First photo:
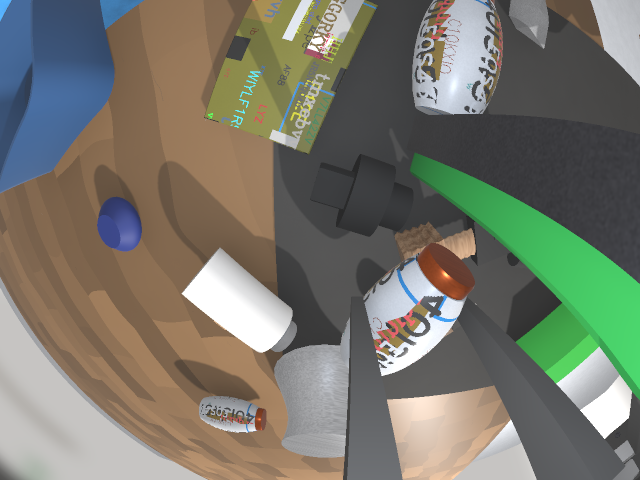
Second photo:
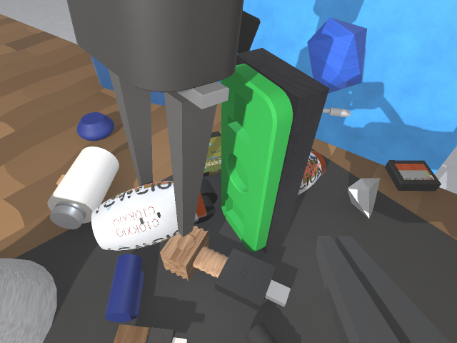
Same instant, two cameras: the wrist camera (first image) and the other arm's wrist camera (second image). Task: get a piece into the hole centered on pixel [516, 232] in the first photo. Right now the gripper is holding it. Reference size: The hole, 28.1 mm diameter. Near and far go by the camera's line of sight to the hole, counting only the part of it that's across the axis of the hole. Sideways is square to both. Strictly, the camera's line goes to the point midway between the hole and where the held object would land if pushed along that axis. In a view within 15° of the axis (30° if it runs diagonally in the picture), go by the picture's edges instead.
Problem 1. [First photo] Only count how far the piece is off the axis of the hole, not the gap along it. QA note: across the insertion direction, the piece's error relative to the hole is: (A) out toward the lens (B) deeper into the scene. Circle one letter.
B
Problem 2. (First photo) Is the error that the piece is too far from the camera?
Yes
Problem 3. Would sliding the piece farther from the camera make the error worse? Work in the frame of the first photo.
Yes
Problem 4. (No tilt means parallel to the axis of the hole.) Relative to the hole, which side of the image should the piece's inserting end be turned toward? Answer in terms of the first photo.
Left
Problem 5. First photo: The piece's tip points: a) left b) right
b
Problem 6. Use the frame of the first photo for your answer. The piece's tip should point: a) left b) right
a
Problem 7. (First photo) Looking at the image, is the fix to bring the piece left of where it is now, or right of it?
The fix is to bring it right.
